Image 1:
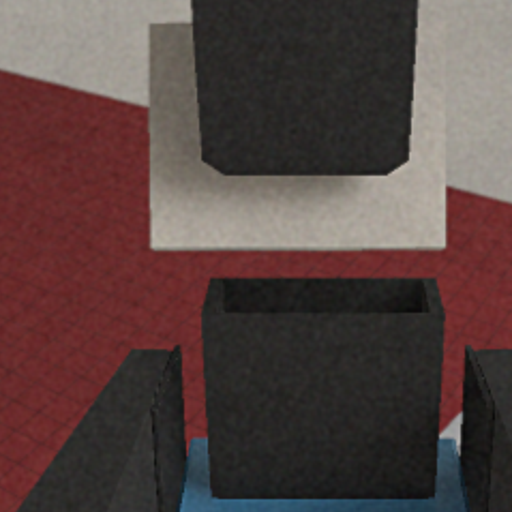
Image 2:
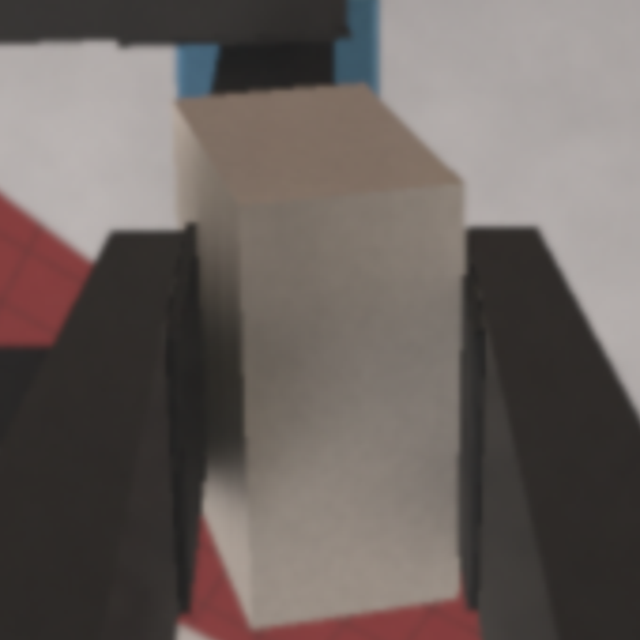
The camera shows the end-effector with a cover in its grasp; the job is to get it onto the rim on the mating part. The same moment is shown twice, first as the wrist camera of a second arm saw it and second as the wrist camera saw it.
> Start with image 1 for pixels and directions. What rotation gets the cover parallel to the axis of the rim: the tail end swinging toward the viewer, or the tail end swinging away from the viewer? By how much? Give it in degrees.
Toward, 14°
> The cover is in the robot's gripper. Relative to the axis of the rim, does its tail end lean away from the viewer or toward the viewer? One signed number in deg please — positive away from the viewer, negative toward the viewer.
14
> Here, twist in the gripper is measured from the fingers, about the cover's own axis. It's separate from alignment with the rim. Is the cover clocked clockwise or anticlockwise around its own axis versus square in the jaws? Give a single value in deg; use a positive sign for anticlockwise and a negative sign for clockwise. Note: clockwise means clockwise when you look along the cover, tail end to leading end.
0
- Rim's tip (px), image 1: (323, 295)
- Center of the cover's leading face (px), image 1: (299, 242)
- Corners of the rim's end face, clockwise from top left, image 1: (210, 277), (435, 277), (445, 314), (200, 314)
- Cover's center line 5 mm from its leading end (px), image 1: (299, 191)
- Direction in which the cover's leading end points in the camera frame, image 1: [0.01, 1.00, 0.08]
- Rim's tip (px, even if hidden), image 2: (273, 281)
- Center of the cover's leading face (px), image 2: (272, 282)
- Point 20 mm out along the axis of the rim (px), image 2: (266, 407)
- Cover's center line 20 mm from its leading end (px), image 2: (351, 408)
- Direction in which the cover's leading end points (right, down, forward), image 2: [-0.26, -0.22, 0.94]
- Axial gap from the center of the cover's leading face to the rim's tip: 5.6 mm
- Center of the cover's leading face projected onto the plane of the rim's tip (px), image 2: (273, 251)
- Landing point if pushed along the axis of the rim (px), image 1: (300, 295)
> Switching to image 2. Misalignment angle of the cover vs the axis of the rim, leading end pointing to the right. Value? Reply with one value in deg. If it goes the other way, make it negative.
-14
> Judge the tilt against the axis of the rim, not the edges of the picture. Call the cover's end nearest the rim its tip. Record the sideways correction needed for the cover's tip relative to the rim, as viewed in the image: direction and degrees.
Right, 14°
